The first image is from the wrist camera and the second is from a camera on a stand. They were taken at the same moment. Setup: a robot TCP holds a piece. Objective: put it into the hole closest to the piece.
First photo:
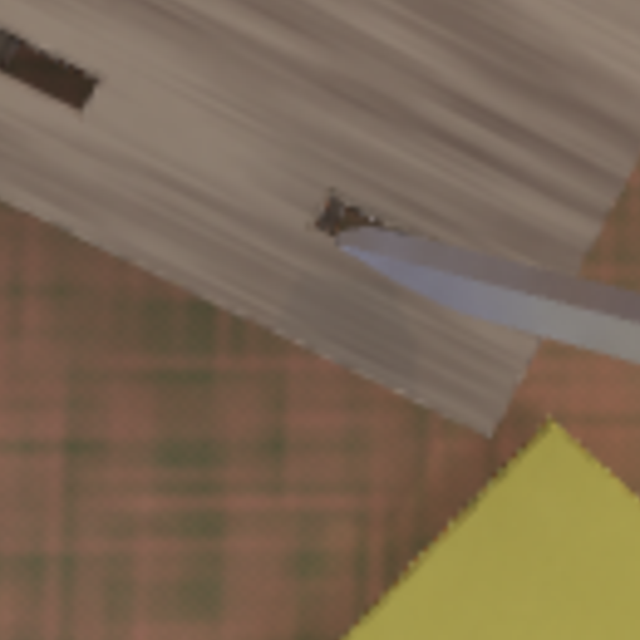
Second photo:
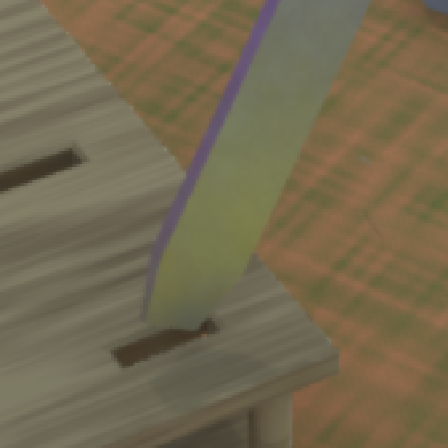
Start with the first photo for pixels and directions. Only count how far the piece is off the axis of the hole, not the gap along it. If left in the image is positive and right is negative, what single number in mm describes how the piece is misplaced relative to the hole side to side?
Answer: +1.3 mm
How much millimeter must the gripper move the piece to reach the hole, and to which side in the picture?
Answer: 1.3 mm to the right
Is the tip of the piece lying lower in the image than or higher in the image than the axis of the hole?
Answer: Lower
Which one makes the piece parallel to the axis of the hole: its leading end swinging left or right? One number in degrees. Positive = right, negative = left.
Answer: 30
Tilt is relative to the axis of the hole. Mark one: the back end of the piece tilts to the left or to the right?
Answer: right
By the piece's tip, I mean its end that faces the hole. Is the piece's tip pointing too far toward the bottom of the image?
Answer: No
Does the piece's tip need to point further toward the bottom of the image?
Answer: Yes
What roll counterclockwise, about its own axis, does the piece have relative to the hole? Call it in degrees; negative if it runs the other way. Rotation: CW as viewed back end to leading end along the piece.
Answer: -3
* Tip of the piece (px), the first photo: (368, 257)
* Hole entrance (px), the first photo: (386, 243)
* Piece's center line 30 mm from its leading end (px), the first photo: (552, 306)
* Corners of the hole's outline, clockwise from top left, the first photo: (330, 194), (459, 259), (442, 291), (312, 226)
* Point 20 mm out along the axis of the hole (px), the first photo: (377, 235)
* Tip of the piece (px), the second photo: (168, 325)
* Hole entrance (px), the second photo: (165, 336)
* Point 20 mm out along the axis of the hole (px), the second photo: (164, 200)
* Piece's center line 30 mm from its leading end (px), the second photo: (279, 85)
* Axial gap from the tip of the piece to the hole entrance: 3.5 mm
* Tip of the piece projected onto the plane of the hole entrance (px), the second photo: (168, 348)
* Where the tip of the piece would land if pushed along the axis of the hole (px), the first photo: (370, 258)
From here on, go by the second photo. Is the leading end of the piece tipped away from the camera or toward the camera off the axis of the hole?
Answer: Toward
